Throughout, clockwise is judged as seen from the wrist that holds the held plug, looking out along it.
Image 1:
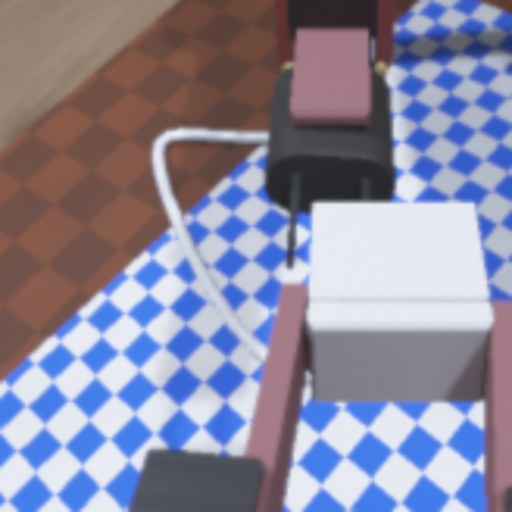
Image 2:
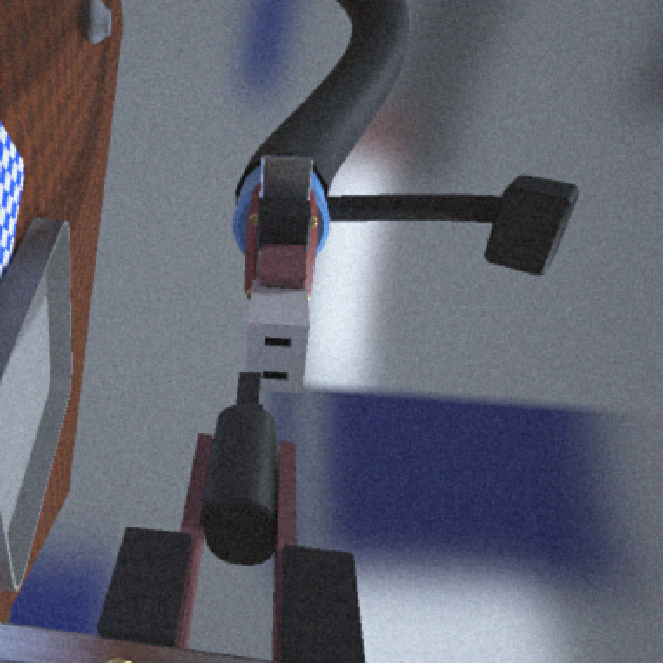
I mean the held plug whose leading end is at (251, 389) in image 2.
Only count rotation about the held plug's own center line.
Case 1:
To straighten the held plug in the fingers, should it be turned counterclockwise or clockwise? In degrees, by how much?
5° clockwise
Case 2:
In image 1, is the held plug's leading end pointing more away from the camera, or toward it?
Toward
